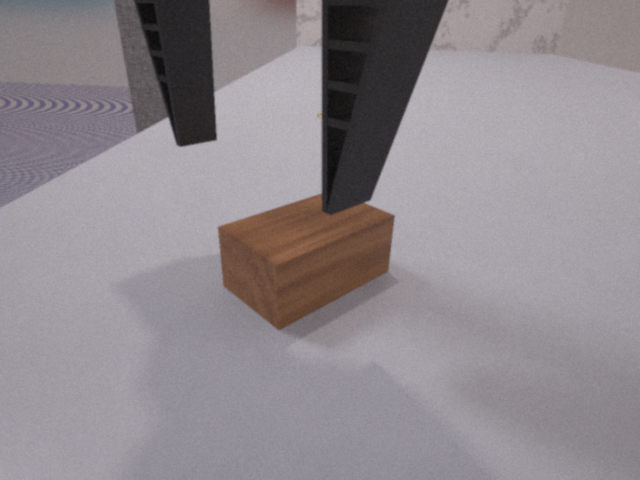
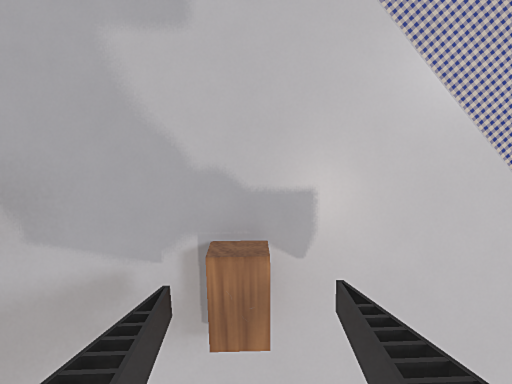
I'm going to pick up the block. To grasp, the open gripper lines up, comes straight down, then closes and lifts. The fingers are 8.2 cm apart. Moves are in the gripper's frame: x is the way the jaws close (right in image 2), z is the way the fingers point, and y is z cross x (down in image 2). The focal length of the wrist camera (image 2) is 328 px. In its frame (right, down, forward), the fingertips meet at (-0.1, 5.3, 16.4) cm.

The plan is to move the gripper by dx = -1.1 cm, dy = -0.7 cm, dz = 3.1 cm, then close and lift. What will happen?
It's held firmly, and lifts cleanly.
